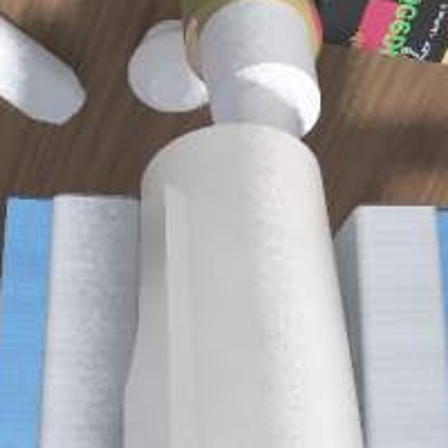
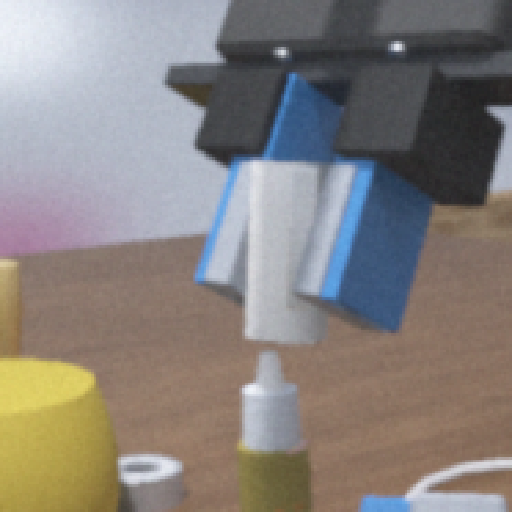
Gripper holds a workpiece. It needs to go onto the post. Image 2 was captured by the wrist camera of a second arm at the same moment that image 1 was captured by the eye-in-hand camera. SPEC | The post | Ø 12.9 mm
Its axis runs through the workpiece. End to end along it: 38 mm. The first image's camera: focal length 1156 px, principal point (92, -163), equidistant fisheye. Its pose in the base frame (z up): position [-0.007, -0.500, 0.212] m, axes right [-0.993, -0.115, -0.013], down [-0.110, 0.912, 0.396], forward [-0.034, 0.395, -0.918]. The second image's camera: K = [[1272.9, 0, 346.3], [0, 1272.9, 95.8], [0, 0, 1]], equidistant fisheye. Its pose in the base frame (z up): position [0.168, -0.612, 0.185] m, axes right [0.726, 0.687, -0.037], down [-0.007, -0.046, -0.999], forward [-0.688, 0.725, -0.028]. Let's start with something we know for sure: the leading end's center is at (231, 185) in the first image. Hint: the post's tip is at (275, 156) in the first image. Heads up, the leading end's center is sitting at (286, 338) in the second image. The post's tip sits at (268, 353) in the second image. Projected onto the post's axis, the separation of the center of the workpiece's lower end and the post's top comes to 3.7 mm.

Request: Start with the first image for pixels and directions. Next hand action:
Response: Tilt the workpiece's rear end 6° toward the viewer, pivoting on its leading end. Move the workpiece 4.8 mm to the right. Then push it straight on.

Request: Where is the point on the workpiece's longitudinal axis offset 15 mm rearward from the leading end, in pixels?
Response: (241, 306)

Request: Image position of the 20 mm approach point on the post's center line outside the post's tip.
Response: (301, 298)

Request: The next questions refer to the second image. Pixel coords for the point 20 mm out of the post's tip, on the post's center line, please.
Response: (264, 262)

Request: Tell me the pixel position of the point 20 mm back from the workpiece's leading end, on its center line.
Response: (289, 245)

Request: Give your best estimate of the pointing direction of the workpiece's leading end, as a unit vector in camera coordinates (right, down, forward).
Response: [-0.04, 1.00, -0.05]

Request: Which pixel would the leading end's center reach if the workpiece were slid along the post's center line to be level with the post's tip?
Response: (287, 355)

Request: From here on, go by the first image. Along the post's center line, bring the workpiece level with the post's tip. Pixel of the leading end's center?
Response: (228, 161)

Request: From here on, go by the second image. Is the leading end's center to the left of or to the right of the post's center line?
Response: right

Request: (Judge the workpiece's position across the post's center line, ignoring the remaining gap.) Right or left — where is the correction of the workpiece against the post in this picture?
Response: Left

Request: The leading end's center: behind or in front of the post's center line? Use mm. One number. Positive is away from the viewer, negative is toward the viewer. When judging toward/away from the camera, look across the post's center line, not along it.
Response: -2.7

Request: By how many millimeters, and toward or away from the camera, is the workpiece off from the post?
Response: 2.7 mm toward the camera.

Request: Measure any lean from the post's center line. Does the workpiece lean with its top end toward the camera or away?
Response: away
